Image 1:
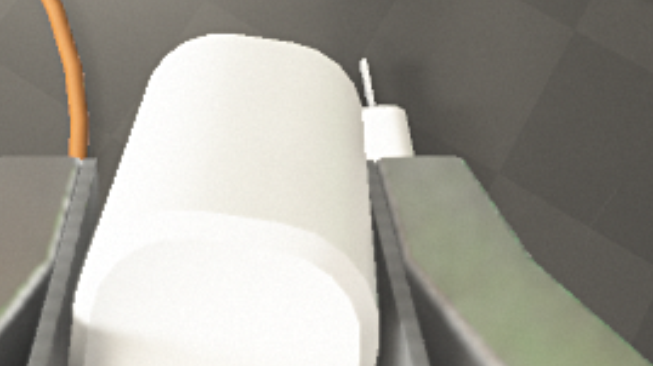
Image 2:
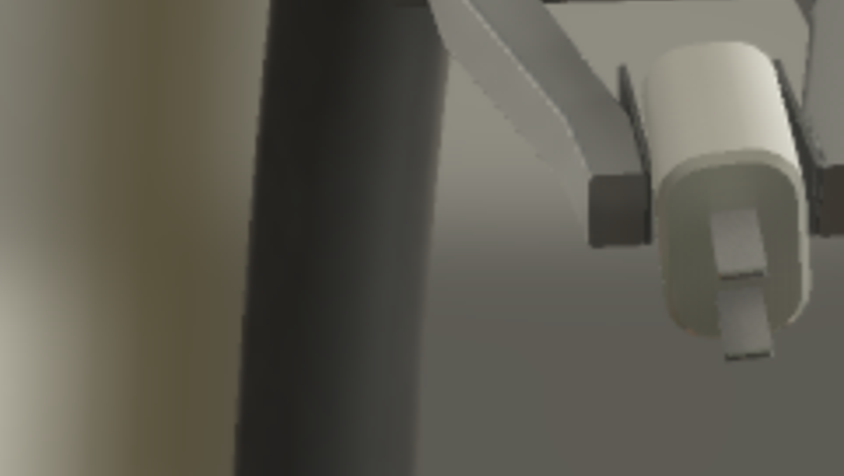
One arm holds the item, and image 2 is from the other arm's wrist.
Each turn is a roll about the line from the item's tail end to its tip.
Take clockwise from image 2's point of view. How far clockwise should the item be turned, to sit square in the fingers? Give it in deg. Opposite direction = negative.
7

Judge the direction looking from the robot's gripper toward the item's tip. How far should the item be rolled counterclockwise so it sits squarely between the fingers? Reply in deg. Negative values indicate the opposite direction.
7

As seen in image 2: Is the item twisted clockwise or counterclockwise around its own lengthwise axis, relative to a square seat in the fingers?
counterclockwise

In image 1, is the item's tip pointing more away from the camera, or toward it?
away

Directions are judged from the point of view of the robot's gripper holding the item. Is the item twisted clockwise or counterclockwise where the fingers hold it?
clockwise
